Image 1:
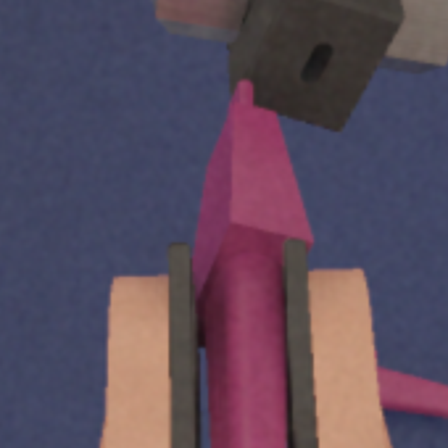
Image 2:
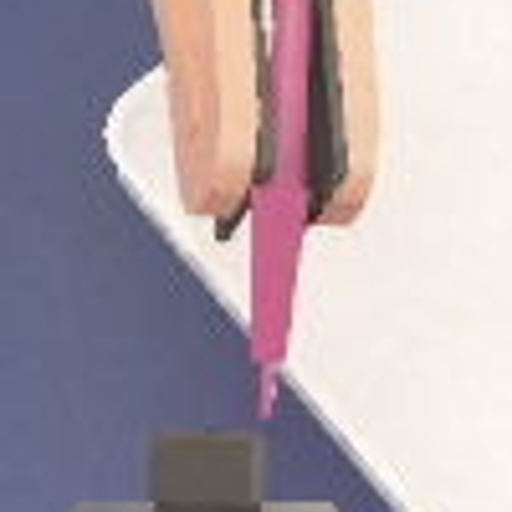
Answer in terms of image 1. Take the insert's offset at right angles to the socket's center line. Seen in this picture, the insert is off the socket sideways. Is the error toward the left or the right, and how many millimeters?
Toward the left, 6.1 mm
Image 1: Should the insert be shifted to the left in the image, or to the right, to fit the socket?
It should be shifted to the right.
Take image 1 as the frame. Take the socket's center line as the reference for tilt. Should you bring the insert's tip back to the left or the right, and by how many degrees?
The left, 2°
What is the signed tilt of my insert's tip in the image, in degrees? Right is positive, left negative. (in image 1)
2°
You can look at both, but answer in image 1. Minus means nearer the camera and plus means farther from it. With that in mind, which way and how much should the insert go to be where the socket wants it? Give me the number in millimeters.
-1.0 mm
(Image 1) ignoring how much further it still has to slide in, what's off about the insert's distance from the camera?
it's too far
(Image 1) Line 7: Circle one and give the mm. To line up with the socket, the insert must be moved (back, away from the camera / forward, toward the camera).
Forward, toward the camera, 1.0 mm
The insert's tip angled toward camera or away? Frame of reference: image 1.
away
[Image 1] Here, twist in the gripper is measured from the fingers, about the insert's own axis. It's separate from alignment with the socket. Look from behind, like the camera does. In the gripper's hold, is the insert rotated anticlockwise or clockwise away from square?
It's rotated clockwise by 20 degrees.
